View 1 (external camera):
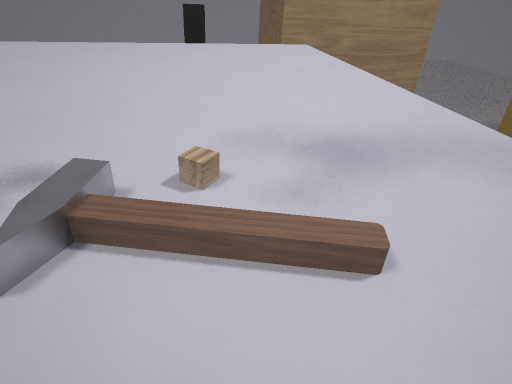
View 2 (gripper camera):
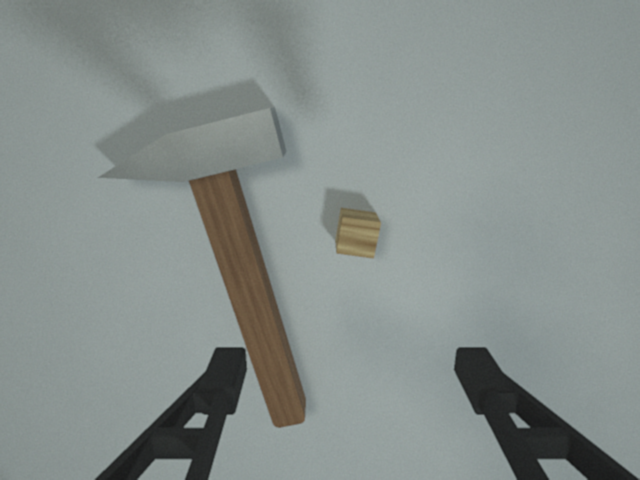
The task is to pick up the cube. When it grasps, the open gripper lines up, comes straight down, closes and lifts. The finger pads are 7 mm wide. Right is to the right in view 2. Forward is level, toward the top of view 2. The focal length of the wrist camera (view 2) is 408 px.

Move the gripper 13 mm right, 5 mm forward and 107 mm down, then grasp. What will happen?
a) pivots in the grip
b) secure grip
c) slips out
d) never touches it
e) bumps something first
d

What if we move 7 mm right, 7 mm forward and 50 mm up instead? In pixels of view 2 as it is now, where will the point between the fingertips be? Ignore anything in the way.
(399, 475)

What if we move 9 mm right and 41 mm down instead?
(364, 301)

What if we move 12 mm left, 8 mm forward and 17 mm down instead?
(316, 312)
